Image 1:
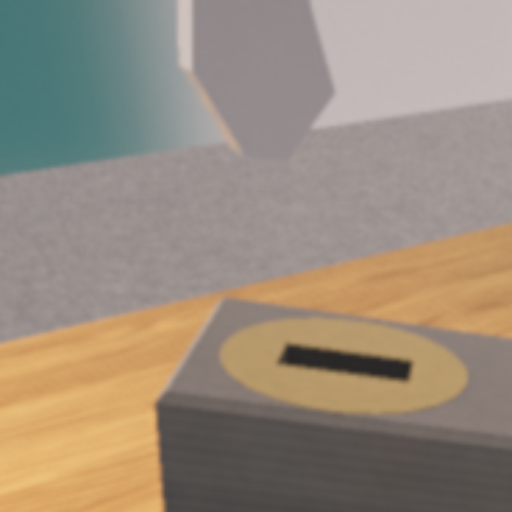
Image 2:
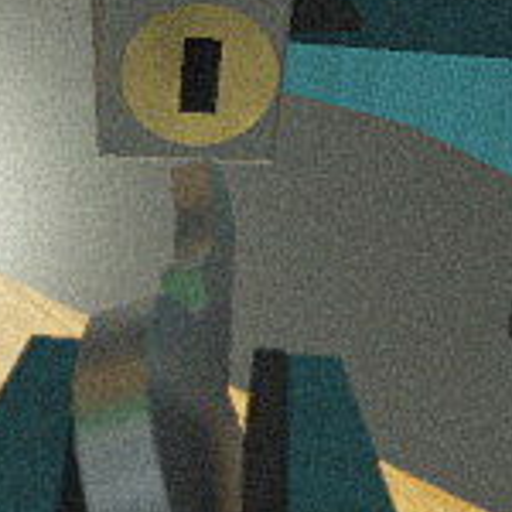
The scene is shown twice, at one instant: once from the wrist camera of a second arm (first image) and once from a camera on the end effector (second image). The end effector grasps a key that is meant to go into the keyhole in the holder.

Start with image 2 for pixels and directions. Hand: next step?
Swing the key's rear end 7° right and 2° away from the camera, pivoting on its tip. Turn it 24° clockwise, as seen from its rear end. Move the key 1 mm right and 4 mm toward the camera. Then push it straight in.
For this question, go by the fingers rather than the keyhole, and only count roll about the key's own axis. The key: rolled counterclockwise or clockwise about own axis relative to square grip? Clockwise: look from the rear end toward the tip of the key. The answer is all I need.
counterclockwise
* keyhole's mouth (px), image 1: (346, 363)
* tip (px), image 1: (258, 154)
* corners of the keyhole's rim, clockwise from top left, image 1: (286, 343), (413, 361), (409, 383), (276, 365)
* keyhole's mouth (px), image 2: (200, 75)
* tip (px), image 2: (205, 179)
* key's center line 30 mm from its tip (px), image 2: (184, 428)
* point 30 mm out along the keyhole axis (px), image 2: (241, 286)
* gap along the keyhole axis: 9 mm
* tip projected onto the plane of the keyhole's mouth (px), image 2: (195, 123)
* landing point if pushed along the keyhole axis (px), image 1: (262, 351)
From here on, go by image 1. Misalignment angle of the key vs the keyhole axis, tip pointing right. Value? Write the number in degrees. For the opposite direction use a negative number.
-2
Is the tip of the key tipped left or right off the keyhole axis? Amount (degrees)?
left, 2°
